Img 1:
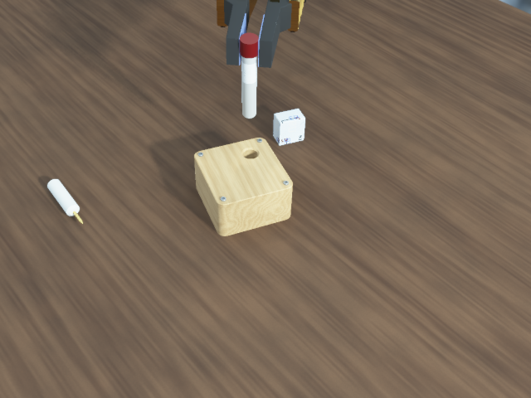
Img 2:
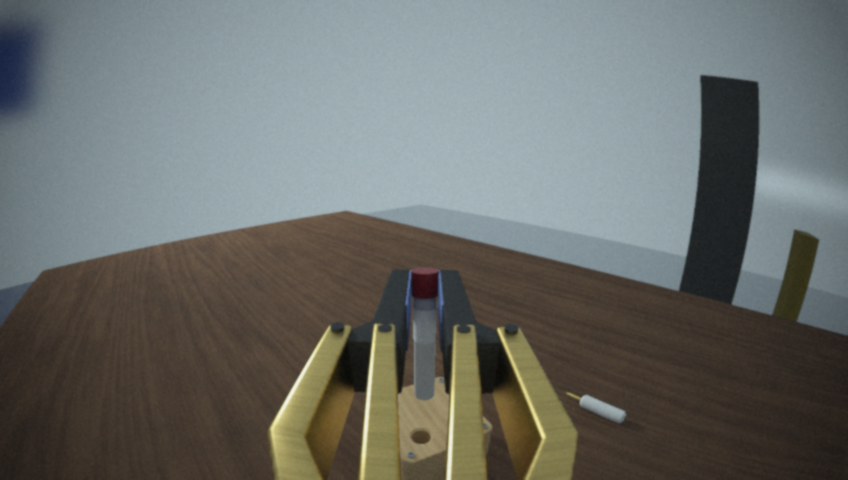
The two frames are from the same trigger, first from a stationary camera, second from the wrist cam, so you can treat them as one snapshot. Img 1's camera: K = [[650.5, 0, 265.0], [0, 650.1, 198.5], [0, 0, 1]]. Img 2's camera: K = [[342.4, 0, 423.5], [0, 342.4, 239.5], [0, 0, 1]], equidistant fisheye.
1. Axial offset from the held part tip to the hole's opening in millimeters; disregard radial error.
36.4 mm

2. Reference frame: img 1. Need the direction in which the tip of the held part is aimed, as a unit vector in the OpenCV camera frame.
[-0.02, 0.64, 0.77]

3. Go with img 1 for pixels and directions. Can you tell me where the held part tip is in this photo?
[249, 114]

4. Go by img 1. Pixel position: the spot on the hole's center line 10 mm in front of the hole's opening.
[250, 143]

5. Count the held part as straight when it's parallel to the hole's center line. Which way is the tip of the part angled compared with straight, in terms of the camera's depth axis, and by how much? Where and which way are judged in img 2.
Toward the camera, 6.3°

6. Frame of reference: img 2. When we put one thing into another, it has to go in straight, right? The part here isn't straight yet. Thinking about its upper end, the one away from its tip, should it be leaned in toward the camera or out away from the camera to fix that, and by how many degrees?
In toward the camera, 6.3 degrees.

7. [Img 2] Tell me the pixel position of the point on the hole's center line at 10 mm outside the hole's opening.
[421, 424]

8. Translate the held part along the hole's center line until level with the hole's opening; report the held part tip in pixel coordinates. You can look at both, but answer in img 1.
[248, 150]

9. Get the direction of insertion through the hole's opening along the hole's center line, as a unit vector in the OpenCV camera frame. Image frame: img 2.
[-0.01, 0.96, 0.26]

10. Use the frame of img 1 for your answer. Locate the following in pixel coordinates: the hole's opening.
[250, 153]

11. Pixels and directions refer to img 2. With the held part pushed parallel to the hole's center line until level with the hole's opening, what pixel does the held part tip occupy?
[423, 439]

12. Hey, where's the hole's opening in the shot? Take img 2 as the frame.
[421, 435]

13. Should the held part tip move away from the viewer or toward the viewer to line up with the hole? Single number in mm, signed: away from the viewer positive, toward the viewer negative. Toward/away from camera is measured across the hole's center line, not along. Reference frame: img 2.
2.6

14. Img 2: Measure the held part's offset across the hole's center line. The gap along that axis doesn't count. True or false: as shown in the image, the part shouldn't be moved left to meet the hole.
False

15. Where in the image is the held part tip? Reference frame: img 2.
[424, 395]

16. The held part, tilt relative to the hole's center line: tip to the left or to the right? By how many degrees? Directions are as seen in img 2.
right, 0.4 degrees

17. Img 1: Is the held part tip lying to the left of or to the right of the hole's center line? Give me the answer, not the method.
left
